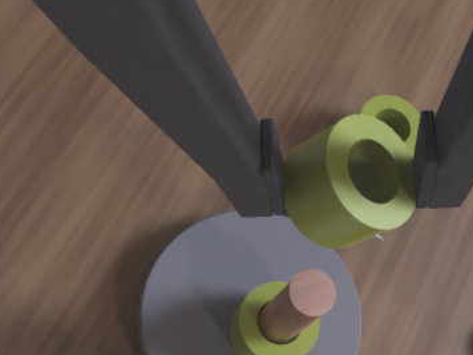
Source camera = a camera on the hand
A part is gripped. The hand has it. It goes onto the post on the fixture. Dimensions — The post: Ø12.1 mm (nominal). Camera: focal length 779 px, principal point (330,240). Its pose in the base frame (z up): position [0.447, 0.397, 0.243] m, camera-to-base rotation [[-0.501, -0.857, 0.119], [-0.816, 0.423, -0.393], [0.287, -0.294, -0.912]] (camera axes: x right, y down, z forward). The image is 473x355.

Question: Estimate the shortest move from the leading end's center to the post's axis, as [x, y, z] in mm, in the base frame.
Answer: [-14.6, 2.0, 0.0]

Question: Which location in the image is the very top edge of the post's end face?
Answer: (313,269)

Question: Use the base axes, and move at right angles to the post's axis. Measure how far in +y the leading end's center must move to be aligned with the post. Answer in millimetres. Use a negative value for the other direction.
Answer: 2.0

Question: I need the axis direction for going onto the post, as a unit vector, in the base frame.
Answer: [0.00, 0.00, -1.00]

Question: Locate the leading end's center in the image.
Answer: (325,194)

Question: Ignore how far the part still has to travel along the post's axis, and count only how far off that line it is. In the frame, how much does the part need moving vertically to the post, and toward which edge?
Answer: 13.5 mm, toward the bottom edge

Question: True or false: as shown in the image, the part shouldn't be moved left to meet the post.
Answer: True

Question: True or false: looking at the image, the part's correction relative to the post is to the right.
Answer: True

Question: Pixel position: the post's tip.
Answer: (313,292)

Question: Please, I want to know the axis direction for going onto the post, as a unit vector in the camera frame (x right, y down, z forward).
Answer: [-0.29, 0.29, 0.91]

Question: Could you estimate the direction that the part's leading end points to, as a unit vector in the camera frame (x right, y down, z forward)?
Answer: [-0.61, 0.25, 0.75]

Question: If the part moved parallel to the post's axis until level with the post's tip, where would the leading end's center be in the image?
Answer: (290,238)

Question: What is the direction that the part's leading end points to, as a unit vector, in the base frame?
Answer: [0.18, 0.31, -0.93]

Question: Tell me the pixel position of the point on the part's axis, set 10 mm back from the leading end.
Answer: (355,180)

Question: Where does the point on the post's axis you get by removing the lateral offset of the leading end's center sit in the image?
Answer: (352,257)

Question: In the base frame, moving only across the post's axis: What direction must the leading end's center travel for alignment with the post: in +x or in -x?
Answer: -x

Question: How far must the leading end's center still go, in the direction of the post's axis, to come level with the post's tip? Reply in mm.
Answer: 31.6 mm

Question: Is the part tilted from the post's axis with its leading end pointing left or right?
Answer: Left

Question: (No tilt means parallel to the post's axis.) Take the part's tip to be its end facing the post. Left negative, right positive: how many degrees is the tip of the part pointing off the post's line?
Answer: -21°

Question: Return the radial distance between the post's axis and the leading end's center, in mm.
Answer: 14.8
